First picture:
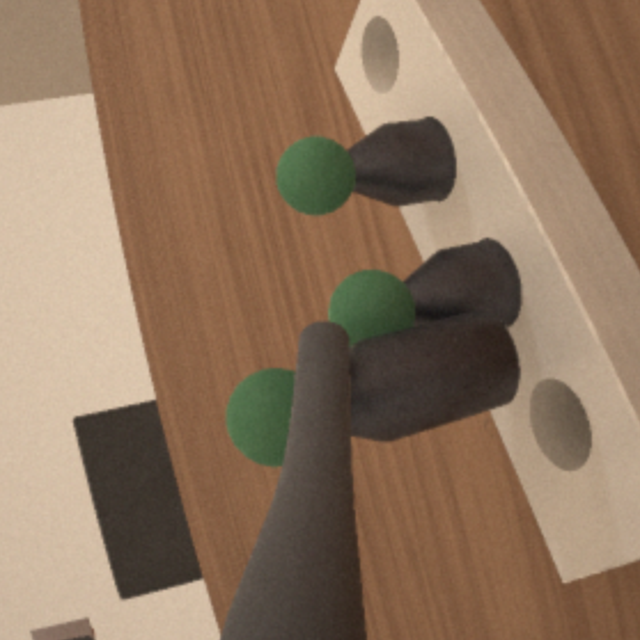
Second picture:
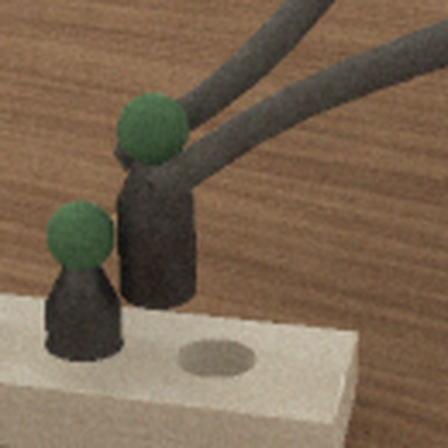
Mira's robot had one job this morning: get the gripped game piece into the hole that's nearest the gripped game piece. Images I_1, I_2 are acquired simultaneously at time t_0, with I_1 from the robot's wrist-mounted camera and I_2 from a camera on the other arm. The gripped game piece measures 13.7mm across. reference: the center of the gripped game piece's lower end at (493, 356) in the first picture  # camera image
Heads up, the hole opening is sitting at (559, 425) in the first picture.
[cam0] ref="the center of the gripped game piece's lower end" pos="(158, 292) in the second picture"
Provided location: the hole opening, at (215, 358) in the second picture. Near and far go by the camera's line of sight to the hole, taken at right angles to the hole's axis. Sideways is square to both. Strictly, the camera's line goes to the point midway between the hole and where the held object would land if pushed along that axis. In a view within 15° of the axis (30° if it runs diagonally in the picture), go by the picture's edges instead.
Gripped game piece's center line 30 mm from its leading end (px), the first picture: (287, 414)
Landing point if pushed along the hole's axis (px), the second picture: (158, 337)
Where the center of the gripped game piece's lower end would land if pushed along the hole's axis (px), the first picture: (543, 341)

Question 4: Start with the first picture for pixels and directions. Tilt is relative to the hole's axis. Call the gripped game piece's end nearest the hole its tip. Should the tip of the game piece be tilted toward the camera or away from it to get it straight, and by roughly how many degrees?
Away from the camera, 2°

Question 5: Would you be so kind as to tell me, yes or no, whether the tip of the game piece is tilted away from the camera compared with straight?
No

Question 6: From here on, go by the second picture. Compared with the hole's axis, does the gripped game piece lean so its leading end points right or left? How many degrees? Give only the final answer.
Right, 1°
